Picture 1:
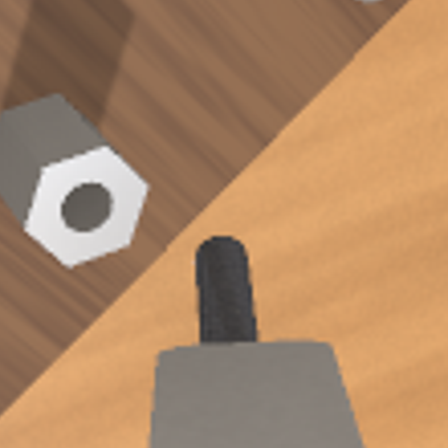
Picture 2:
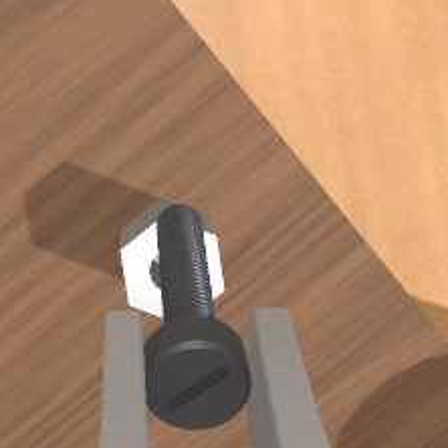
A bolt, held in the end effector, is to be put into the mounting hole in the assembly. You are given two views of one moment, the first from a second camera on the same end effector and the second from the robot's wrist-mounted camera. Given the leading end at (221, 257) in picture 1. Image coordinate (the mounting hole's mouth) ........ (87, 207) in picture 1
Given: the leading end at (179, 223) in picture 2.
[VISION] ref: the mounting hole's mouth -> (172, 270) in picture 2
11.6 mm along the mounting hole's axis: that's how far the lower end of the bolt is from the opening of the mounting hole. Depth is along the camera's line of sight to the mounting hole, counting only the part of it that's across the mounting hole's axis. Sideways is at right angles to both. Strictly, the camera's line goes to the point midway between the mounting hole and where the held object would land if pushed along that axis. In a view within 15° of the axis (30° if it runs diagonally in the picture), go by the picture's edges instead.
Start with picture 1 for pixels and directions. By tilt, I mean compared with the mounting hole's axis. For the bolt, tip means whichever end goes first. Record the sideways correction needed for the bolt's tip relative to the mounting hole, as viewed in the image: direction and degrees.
Left, 18°
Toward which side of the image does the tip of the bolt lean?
Right
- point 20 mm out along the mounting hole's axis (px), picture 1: (185, 327)
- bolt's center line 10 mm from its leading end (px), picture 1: (228, 330)
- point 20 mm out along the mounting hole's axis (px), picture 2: (180, 318)
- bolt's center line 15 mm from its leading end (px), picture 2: (189, 323)
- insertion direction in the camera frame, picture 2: [0.02, -0.05, 1.00]
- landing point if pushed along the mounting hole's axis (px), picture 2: (174, 203)
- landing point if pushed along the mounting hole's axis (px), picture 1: (162, 194)
